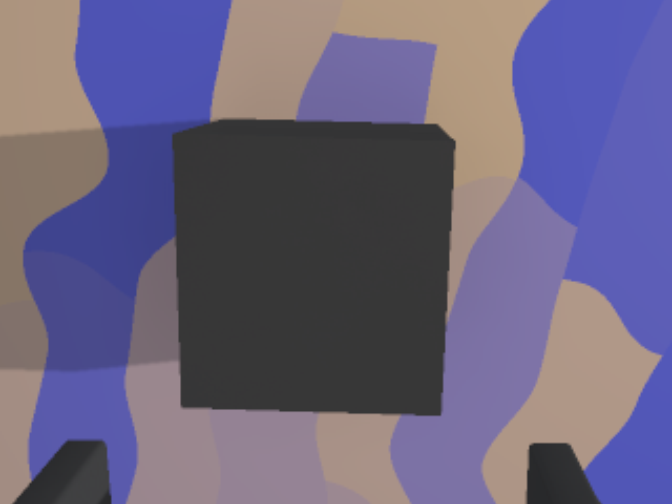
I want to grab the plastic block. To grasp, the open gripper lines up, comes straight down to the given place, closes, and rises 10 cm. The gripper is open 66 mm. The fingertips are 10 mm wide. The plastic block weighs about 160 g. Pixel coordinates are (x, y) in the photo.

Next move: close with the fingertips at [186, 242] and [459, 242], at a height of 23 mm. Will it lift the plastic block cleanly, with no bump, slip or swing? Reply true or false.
true
